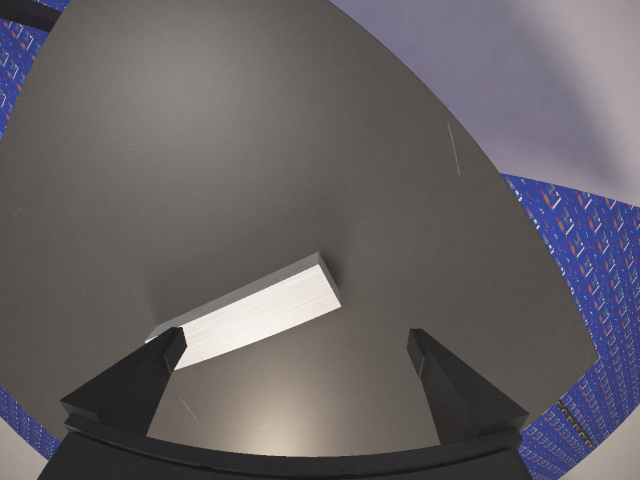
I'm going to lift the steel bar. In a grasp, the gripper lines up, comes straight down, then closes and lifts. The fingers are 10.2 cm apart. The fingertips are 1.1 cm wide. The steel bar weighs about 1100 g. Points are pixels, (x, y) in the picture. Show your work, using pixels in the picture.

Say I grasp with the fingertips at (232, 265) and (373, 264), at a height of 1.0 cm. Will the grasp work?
Way in: clear.
The fingers overlap it by 1.6 cm from their tips.
They meet a corner or a slope.
That's too steep for friction to hold.
Answer: No
